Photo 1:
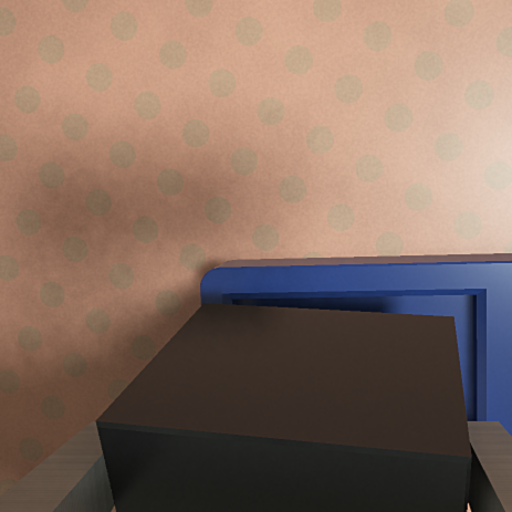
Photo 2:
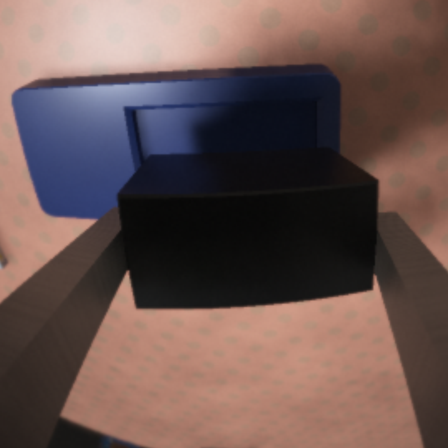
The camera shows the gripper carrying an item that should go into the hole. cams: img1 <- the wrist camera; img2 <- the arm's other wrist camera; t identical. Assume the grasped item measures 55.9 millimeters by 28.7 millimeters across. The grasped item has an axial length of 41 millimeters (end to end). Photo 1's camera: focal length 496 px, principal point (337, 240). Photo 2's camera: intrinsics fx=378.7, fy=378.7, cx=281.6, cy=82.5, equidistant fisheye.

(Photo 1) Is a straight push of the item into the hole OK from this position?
No. Swing the item's tail end 3° right and 14° closer to the camera, pivoting on its leading end. Roll it 2° counterclockwise, as seen from its tail end. Shift the item 6.8 mm right and 5.0 mm farther from the camera. Then push it straight in.
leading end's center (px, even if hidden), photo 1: (326, 364)
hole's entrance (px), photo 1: (353, 367)
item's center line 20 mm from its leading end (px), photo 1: (307, 422)
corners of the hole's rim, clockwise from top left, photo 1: (229, 300), (478, 296), (478, 434), (237, 434)
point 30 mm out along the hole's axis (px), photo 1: (348, 421)
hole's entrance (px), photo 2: (225, 158)
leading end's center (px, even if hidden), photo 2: (242, 195)
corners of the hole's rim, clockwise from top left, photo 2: (129, 111), (317, 103), (317, 197), (146, 203)
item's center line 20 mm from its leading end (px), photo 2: (246, 218)
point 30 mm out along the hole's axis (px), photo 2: (218, 205)
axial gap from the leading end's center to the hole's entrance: 14.6 mm
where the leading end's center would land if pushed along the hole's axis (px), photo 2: (243, 173)
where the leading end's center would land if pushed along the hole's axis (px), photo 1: (331, 344)
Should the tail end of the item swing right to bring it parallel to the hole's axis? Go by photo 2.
no
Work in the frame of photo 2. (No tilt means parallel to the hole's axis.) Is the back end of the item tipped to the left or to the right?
right
